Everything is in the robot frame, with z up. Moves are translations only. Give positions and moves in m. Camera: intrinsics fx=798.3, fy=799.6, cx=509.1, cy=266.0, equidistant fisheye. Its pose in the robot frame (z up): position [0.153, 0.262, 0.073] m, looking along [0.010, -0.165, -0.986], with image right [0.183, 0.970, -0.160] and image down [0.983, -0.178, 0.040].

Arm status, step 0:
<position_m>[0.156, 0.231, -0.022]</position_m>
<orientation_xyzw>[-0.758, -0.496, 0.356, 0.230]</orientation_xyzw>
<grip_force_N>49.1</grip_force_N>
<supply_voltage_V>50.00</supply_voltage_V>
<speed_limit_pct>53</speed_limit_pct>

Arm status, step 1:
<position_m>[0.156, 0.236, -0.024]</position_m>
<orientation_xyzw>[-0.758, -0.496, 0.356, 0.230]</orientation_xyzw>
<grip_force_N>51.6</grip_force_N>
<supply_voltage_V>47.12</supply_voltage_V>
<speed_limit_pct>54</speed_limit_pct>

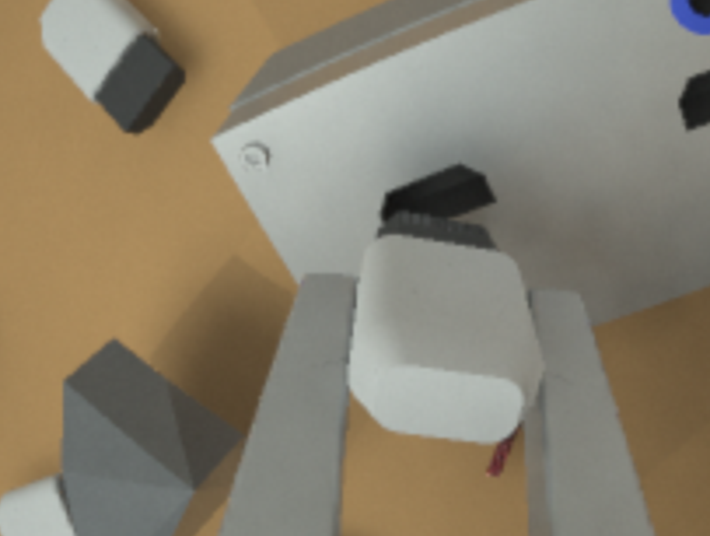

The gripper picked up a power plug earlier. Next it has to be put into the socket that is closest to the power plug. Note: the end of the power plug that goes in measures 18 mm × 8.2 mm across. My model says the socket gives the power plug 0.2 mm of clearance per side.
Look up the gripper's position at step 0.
[0.156, 0.231, -0.022]
